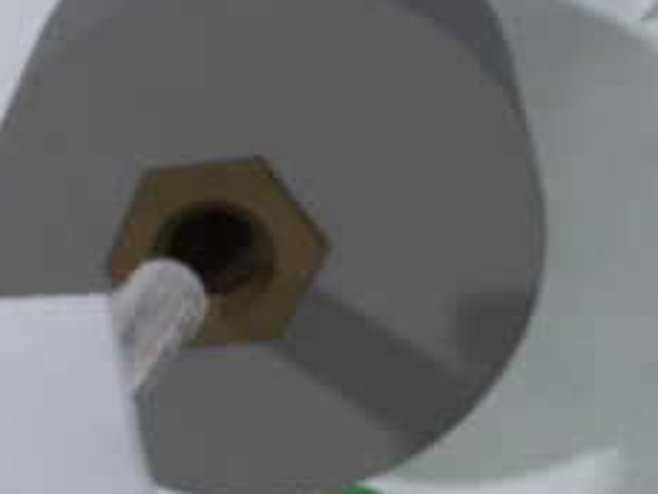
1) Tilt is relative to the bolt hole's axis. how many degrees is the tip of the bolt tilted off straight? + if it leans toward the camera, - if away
-3°
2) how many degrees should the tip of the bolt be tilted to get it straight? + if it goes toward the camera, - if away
+3°
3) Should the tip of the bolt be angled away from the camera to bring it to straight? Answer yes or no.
no
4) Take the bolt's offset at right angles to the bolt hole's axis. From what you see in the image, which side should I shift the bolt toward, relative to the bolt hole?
The right
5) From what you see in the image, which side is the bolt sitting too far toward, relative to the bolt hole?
The left
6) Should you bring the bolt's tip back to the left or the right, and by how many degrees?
The left, 14°
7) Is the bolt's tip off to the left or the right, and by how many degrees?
The right, 14°
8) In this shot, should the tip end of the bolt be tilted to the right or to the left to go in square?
It should be tilted to the left.
